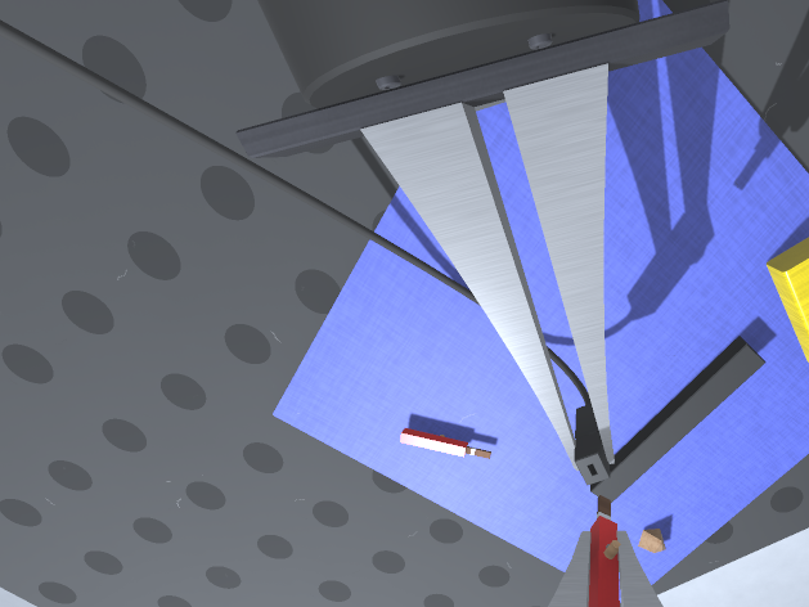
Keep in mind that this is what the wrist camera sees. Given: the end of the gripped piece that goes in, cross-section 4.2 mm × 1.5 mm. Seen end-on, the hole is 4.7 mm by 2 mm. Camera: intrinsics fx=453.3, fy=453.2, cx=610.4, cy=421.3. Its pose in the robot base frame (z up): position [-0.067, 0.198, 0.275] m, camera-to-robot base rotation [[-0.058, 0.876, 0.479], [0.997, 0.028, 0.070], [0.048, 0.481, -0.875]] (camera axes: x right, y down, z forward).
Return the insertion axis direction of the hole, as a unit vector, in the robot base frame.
[0.00, 0.00, -1.00]

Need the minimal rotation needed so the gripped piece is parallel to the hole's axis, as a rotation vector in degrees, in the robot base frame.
[-2, 2, 0]

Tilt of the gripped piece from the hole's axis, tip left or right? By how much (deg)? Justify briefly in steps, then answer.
Tip at (604, 498)
30 mm back along its center line: (603, 564)
If it were straight, that would be at (607, 566)
The difference has a component of 4.4 px left
At about 3.59 px/mm, that's 4.4 / 3.59 = 1.2 mm
Its tail end leans asin(1.2 / 30) = 2° that way, so its tip points right
So: 2° right

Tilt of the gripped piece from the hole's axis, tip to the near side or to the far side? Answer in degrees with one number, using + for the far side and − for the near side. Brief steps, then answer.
If it were straight, the gripped piece would be seen about 39° from end-on
It's seen about 37° from end-on
Its tail end leans 39 - 37 = 2° to the near side, so its tip points to the far side
So: 2

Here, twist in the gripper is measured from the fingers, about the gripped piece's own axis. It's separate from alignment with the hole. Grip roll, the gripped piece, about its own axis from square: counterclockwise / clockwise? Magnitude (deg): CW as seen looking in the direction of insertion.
Unclear from this view: probably between 46° clockwise and 14° clockwise. A closer look or another angle would help.

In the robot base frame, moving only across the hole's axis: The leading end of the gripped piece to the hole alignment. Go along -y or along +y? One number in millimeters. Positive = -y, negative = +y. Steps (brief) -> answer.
Move right ≈ -3.6 mm, along [-0.08, 1.00, 0.00]
Move to the far side ≈ -0.8 mm, along [1.00, 0.08, 0.00]
y: -3.6 × 1.0 + -0.8 × 0.08 = -3.7 mm
So: 3.7

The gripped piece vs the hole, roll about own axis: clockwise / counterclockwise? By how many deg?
Can't tell exactly from this view: somewhere between 31° counterclockwise and 63° counterclockwise. I'd look again from closer, or from another side.

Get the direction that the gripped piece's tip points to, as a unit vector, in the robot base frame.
[0.03, 0.04, -1.00]
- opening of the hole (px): (592, 469)
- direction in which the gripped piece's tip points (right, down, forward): [-0.01, -0.45, 0.89]
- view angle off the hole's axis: 35°

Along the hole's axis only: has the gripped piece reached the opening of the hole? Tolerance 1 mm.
no
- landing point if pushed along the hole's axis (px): (602, 471)
